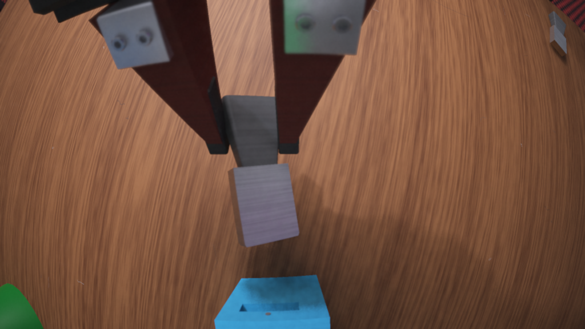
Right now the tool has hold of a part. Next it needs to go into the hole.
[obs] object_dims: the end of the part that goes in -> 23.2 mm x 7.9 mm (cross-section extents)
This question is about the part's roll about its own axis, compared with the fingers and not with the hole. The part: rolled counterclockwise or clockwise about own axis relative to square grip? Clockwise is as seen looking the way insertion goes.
counterclockwise
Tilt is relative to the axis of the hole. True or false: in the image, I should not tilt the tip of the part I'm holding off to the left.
False
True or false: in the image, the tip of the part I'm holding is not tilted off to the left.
True
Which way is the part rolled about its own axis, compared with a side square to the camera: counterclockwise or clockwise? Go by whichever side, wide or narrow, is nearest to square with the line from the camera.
counterclockwise
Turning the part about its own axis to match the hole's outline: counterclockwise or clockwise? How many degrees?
30 degrees clockwise
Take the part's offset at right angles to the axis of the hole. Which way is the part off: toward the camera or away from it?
Away from the camera, 2.6 mm.
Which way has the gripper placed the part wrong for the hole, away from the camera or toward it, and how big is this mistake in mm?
Away from the camera, 2.6 mm.
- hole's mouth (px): (269, 307)
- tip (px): (269, 240)
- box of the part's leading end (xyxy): [240, 234, 298, 247]
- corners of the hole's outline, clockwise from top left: (242, 303), (298, 302), (299, 310), (238, 311)
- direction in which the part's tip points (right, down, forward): [0.16, 0.98, -0.12]
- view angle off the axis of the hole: 66 degrees
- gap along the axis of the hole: 0.0276 m
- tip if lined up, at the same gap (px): (263, 242)
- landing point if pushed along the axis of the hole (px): (274, 304)
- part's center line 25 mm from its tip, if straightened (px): (265, 177)
